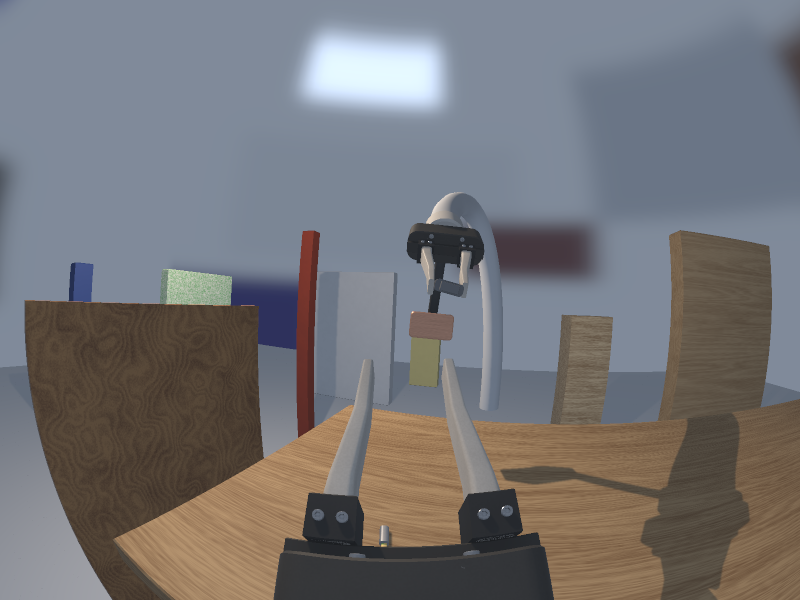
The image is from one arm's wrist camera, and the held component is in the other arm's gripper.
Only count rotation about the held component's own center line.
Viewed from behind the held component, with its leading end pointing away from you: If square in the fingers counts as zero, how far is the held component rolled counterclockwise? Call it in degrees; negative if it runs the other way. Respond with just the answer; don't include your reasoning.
10
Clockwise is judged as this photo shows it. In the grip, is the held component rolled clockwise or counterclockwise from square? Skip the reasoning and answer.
clockwise
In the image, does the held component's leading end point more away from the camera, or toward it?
toward
